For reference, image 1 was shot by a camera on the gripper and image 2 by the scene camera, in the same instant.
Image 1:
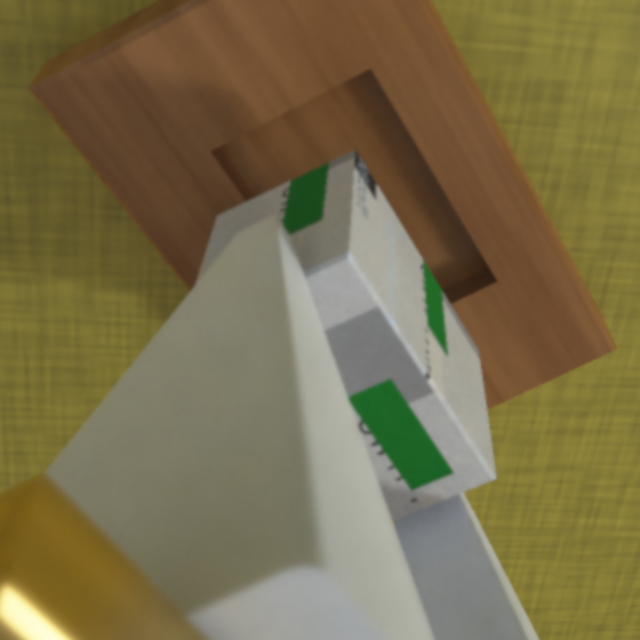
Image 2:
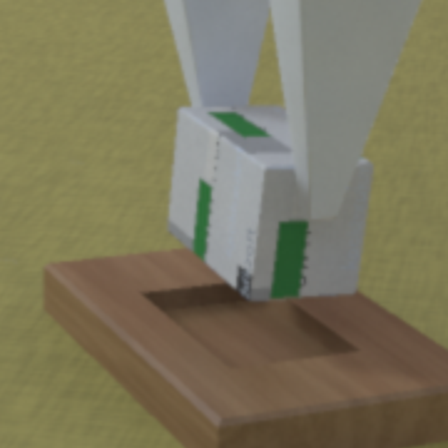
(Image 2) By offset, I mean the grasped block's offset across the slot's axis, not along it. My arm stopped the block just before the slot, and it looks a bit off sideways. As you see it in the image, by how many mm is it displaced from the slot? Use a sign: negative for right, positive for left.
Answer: -1.7 mm

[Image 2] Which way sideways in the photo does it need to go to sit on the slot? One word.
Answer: left

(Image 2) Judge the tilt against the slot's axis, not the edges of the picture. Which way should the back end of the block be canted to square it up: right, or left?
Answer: It should be canted left.

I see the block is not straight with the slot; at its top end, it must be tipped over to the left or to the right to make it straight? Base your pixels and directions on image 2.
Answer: It must be tipped to the left.

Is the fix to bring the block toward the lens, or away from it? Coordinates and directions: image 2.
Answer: Toward the lens, 3.7 mm.
